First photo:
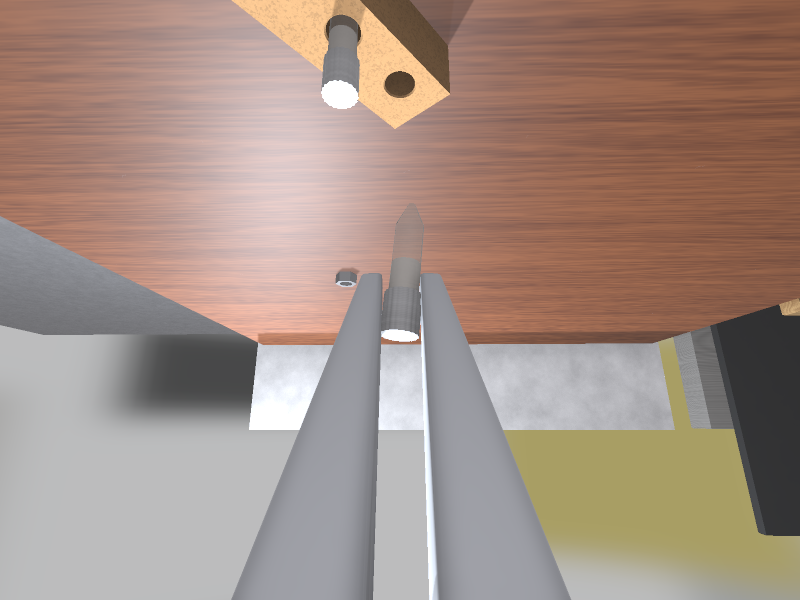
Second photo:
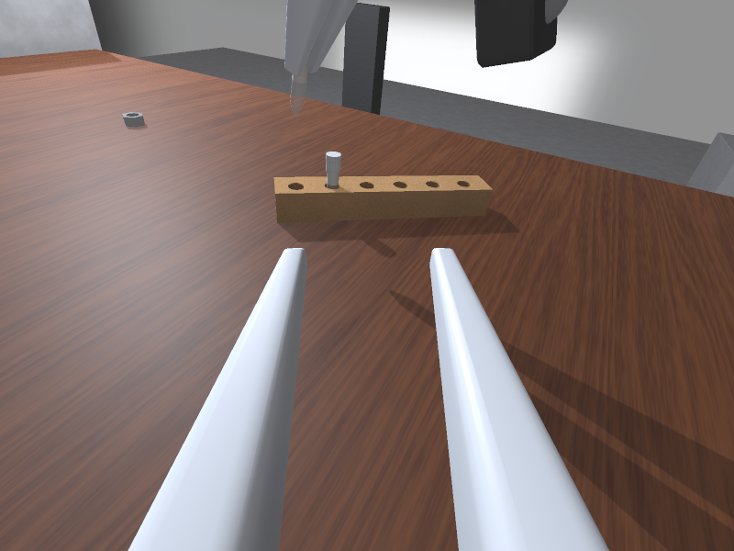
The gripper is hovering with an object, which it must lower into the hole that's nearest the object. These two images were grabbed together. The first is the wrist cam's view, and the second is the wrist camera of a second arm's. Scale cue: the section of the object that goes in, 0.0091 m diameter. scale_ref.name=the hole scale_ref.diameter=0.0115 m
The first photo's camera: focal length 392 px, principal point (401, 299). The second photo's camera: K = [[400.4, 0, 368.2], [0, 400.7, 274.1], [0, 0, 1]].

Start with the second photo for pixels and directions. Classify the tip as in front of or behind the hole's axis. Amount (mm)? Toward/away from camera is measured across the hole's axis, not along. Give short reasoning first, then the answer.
The second photo: tip at (295, 116), hole at (296, 186)
The first photo: tip at (412, 205), hole at (400, 85)
Let g be the gap along the axis, d the offset away from the second photo's camera, and s the offset to the right in the second photo
s ≈ 0.7 mm
In the second photo it looks 46.0 mm out along the axis: 0.91 g + 0.42 d = 46.0
In the first photo it looks 4.0 mm across the axis (right is positive): -0.79 d - 0.62 s = 4.0
Solving: g = 53.1 mm, d = -5.6 mm
=> In front, 5.6 mm

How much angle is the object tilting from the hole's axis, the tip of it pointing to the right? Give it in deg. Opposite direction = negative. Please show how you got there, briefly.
Tip at (295, 116)
20 mm back along its center line: (298, 84)
If it were straight, that would be at (294, 83)
The difference has a component of 4.2 px to the right
At about 1.58 px/mm, that's 4.2 / 1.58 = 2.7 mm
Its tail end leans asin(2.7 / 20) = 8° that way, so its tip points to the left
=> -8
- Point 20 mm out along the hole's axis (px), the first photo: (399, 129)
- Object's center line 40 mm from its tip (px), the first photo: (400, 319)
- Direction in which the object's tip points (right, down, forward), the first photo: [0.09, -0.92, 0.38]
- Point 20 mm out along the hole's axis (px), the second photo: (295, 160)
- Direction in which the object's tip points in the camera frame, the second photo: [-0.21, 0.80, 0.56]
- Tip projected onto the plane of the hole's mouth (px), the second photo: (297, 189)
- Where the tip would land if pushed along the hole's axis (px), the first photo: (410, 76)

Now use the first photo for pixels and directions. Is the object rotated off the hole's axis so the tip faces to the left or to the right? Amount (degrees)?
Right, 5 degrees

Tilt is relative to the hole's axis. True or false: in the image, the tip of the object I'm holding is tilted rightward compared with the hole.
True

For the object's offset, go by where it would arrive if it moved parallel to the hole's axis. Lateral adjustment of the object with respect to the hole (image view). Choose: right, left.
Left
